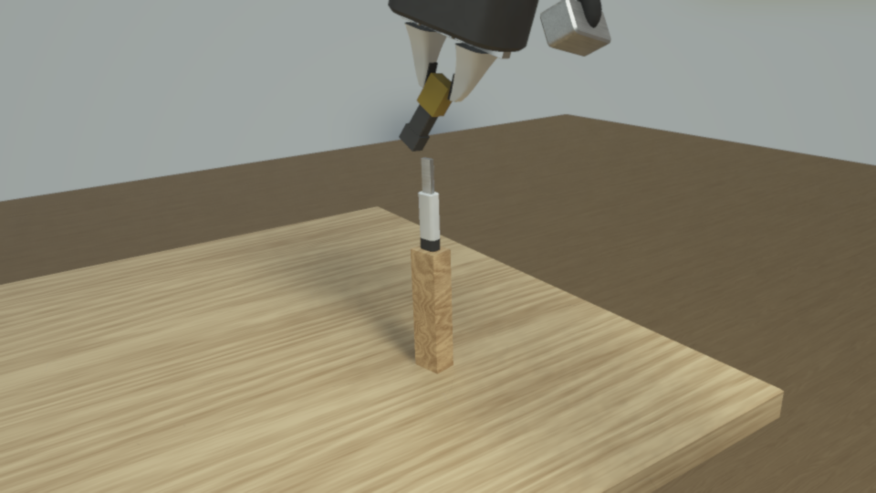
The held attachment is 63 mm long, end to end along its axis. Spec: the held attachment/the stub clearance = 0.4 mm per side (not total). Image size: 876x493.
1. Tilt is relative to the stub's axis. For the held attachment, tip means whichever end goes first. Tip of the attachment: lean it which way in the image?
Right
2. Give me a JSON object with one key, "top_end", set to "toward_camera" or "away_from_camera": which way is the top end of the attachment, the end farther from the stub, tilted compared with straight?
{"top_end": "toward_camera"}
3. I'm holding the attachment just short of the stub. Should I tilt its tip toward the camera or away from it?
Toward the camera.
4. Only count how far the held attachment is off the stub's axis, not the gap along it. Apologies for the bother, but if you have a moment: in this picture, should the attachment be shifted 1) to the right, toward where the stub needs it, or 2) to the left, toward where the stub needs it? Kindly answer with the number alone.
1
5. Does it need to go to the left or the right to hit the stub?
right
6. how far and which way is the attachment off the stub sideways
13.8 mm left
